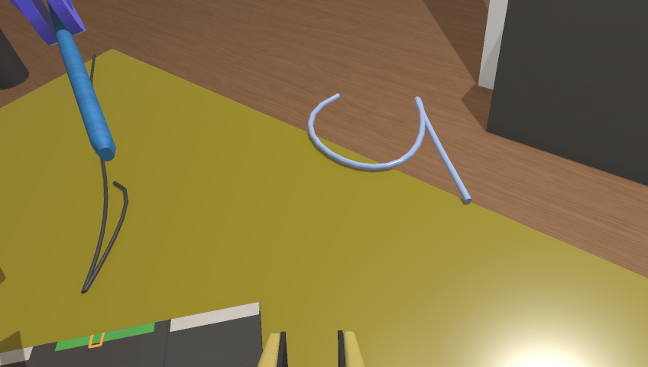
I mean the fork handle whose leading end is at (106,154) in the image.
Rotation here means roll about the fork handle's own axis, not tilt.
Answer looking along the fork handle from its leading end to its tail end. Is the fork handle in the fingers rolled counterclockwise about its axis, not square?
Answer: no

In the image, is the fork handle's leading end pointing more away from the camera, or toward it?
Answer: toward
